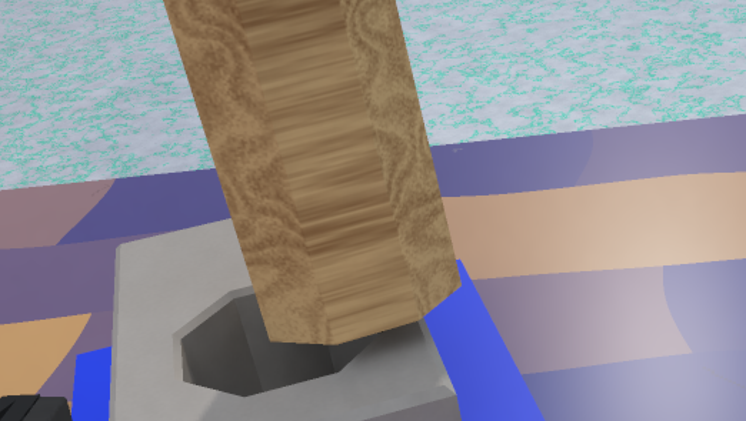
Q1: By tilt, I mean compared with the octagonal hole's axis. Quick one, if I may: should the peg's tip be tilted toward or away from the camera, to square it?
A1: Away

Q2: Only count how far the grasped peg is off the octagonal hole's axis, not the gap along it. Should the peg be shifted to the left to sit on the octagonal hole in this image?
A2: Yes
